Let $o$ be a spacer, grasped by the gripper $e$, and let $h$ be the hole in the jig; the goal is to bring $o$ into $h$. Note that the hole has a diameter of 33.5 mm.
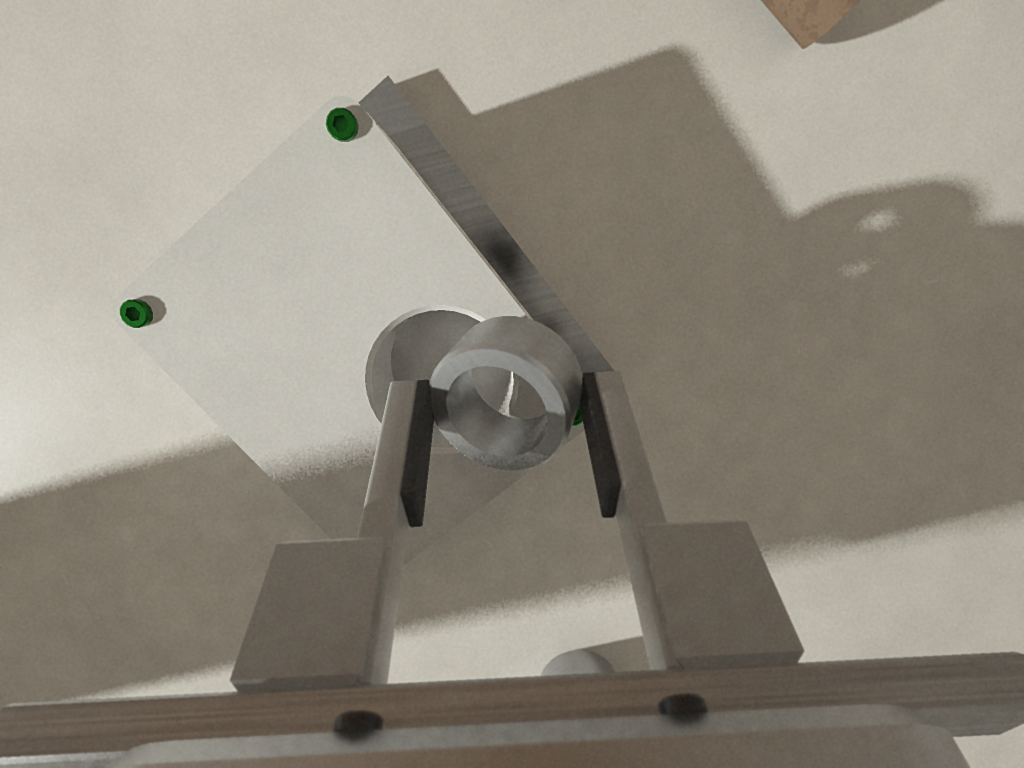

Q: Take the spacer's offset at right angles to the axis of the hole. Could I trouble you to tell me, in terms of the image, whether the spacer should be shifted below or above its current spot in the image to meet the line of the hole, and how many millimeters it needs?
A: Below, 3 mm

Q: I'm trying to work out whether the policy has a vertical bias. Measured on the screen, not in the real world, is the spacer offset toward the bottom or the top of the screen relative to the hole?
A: Top

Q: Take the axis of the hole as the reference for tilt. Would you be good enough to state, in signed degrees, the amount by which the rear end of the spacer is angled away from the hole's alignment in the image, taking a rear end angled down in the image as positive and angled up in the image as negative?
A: +16°

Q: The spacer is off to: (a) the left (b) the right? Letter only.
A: b

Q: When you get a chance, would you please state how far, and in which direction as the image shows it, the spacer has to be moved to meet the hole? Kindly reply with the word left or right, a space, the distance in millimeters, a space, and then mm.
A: left 17 mm

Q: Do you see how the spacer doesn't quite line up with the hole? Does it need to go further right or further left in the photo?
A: It needs to go further left.

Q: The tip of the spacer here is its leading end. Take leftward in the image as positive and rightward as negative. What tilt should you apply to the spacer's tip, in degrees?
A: 18°

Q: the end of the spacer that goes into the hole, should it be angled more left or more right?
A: left

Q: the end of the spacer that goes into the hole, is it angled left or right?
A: right
